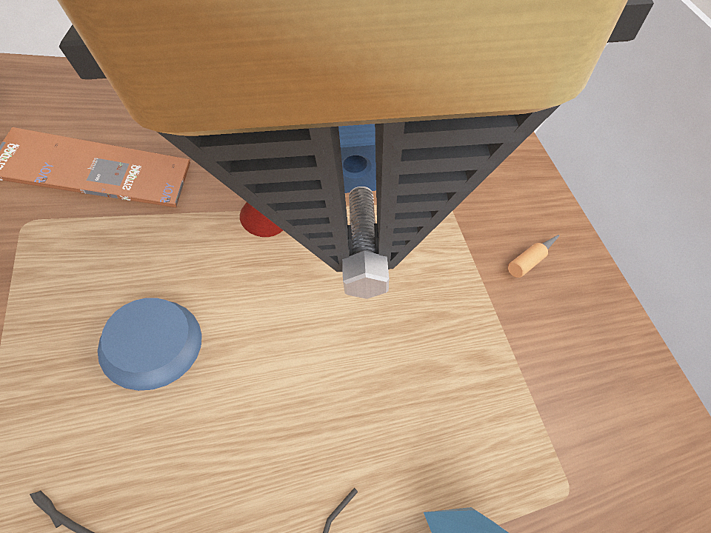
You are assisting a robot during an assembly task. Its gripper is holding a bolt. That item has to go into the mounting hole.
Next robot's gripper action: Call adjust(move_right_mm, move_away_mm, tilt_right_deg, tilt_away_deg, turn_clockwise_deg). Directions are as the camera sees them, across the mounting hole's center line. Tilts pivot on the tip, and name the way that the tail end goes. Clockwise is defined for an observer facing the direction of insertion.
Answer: adjust(-1.1, 6.1, 1, 2, 0)
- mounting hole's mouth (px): (355, 167)
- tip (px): (360, 194)
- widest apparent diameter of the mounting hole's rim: 24 px
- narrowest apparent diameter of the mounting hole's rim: 17 px
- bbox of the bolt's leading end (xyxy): [349, 185, 372, 202]
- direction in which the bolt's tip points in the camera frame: [-0.04, -0.85, 0.53]
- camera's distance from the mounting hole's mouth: 14.4 cm
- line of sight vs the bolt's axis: 48 deg
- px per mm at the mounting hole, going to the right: 2.8
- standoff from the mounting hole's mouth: 17.8 mm
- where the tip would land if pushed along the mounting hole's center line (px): (357, 154)
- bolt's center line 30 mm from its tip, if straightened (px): (368, 275)
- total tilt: 2 deg
